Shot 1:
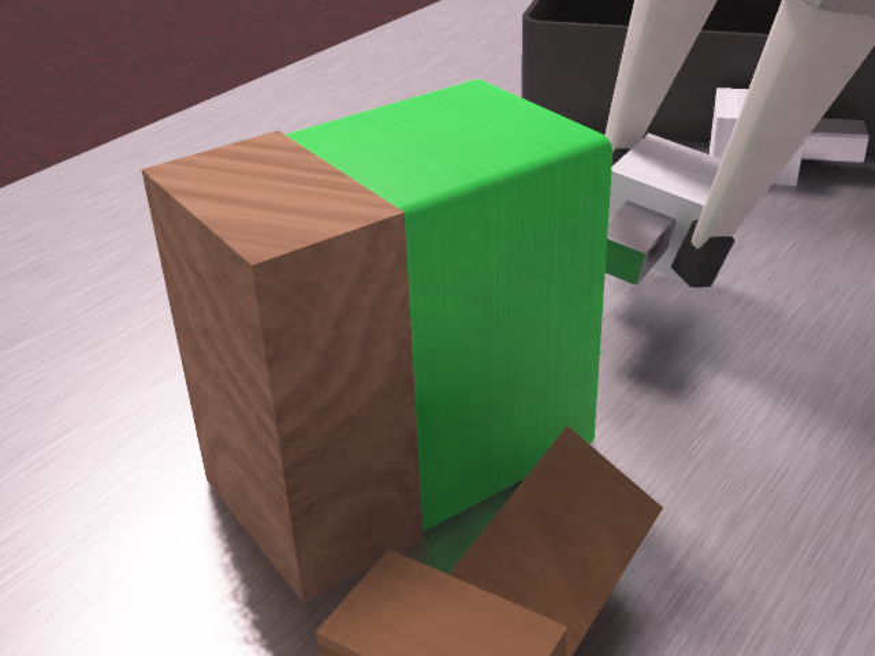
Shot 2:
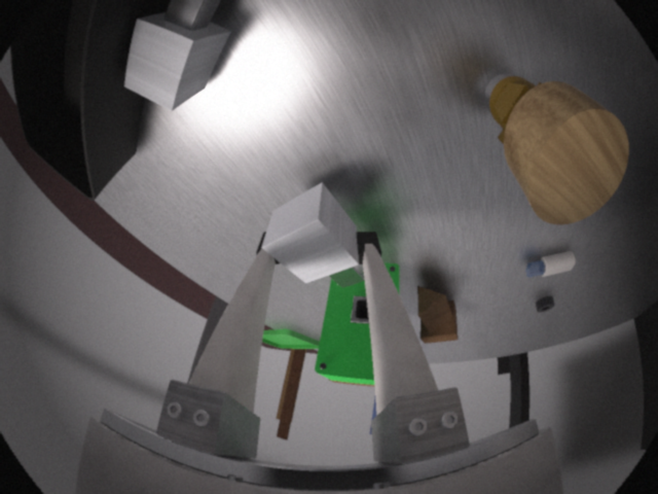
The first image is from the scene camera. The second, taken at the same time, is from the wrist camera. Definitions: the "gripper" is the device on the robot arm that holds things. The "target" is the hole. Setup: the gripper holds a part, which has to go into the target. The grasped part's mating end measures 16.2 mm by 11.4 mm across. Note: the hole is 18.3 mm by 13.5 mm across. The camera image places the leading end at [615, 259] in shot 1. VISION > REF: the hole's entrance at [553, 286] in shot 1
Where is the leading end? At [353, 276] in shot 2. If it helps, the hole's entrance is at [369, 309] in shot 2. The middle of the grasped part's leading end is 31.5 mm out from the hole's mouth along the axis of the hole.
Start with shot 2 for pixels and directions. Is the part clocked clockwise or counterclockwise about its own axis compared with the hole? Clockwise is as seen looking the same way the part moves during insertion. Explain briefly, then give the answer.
Across its leading end, its midline runs from [342, 280] to [365, 272]
Matched to the hole, that would run from [342, 278] to [364, 274]
So it's rolled about 9° counterclockwise
Answer: Counterclockwise
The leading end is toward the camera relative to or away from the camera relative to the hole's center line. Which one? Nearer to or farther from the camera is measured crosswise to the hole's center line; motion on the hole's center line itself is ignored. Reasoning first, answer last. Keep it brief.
Shot 2: leading end at [353, 276], hole at [369, 309]
Shot 1: leading end at [615, 259], hole at [553, 286]
Let g be the gap along the axis, d the offset away from shot 2's camera, and s the offset to the right in shot 2
s ≈ -7.9 mm
In shot 2 it looks 19.9 mm out along the axis: 0.37 g + 0.93 d + 0.06 s = 19.9
In shot 1 it looks 19.0 mm out along the axis: 0.82 g - 0.44 d + 0.36 s = 19.0
Solving: g = 31.6 mm, d = 9.3 mm
Answer: Away
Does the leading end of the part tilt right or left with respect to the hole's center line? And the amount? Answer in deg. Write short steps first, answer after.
Leading end at [353, 276]
50 mm back along its center line: [300, 222]
If it were straight, that would be at [342, 217]
The difference has a component of 44.8 px left
At about 2.25 px/mm, that's 44.8 / 2.25 = 19.9 mm
Its tail end leans asin(19.9 / 50) = 23° that way, so its leading end points right
Answer: Right, 23°
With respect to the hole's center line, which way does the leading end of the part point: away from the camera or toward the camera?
Toward
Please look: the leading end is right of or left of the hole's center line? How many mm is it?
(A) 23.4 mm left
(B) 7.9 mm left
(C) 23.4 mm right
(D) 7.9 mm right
B
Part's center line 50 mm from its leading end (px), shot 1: [676, 193]
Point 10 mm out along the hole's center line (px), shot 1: [582, 273]
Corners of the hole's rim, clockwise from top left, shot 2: [357, 299], [383, 301], [382, 319], [355, 317]
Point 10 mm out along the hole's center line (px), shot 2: [369, 303]
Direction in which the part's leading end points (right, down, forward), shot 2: [0.55, 0.58, 0.60]
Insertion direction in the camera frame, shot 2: [0.17, 0.60, 0.78]
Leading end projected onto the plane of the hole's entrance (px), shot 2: [357, 298]
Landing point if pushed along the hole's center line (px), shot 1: [528, 296]
